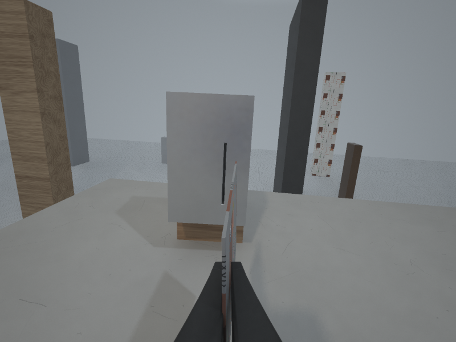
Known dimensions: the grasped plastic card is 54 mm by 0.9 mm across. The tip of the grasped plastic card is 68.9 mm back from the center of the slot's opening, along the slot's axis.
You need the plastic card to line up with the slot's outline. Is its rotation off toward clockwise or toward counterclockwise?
It's off toward counterclockwise.
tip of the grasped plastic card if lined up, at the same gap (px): (218, 205)

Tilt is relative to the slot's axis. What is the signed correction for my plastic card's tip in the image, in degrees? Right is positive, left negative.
-2°

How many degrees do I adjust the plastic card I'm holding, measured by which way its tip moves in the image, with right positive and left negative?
-2°
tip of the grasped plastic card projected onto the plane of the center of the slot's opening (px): (235, 174)
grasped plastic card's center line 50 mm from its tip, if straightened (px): (236, 255)
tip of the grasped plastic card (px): (235, 205)
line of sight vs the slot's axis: 16°
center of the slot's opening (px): (224, 174)
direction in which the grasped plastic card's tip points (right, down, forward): [0.07, -0.24, 0.97]

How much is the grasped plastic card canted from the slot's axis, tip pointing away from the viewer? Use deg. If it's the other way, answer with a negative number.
1
